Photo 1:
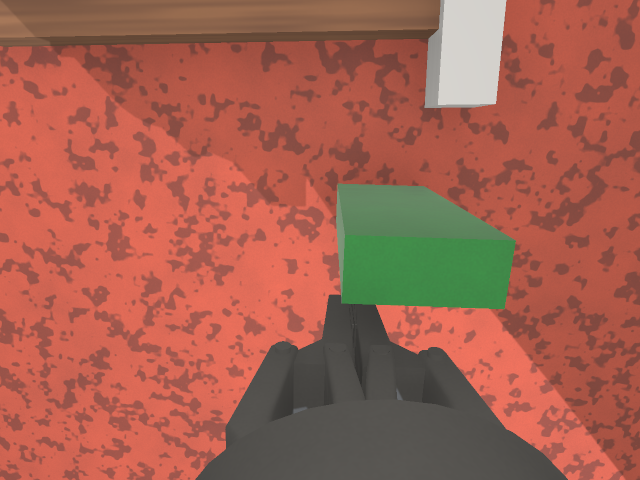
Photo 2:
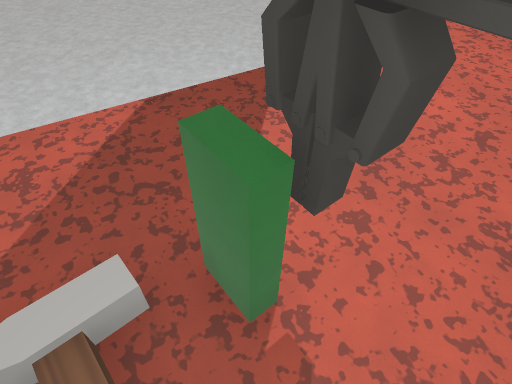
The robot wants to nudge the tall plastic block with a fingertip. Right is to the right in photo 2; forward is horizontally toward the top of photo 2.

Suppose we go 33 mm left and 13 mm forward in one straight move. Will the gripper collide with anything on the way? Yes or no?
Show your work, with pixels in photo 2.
Path of the gripper's tip: (315, 195) to (246, 176)
Height above the table: 70 mm to 70 mm
After 22 mm, a finger hits the tall plastic block at (225, 108).
Answer: Yes
